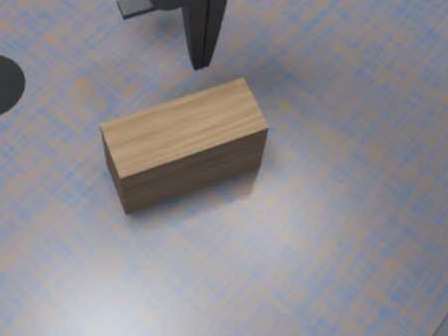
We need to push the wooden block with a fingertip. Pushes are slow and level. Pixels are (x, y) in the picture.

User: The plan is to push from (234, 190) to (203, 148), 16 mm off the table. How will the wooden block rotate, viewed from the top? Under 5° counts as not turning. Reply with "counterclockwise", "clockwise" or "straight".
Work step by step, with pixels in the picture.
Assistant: In the picture, it goes mostly up.
The center of mass is at (184, 146). Projected to the push's height, it's at (183, 157).
The push's line passes right of the center of mass.
Pushing up, right of the center of mass, turns it counterclockwise.
Answer: counterclockwise
